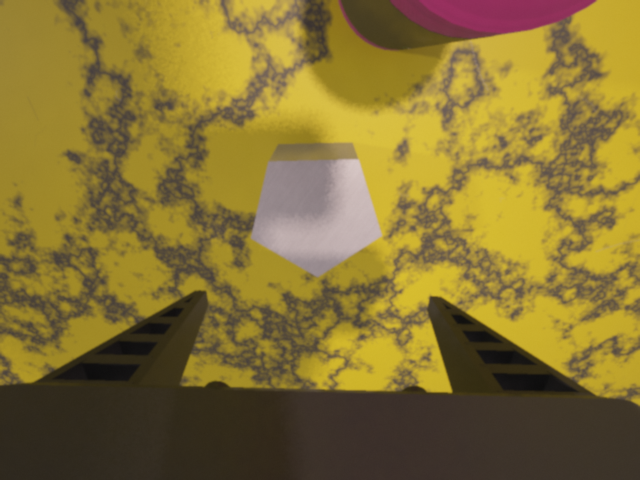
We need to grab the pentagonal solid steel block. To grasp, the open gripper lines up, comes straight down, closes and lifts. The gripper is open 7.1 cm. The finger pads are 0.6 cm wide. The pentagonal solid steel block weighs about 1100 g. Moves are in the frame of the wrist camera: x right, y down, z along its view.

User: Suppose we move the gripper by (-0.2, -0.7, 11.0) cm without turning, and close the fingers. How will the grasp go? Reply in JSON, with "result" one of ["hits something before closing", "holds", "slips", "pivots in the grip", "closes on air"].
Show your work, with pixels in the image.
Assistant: Open fingertips: (260, 258) and (372, 261)
Their height above the table: 2.3 cm
Way in: clear.
The fingers overlap it by 1.8 cm from their tips.
They meet a corner or a slope.
That's too steep for friction to hold.
Answer: {"result": "slips"}

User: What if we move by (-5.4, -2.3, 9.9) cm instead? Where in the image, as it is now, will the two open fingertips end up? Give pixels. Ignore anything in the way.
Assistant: (170, 233) and (287, 236)

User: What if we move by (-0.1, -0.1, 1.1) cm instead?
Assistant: (214, 288) and (415, 293)

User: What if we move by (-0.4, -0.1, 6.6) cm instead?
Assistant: (241, 273) and (380, 276)

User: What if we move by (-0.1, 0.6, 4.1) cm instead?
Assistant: (236, 296) and (397, 300)
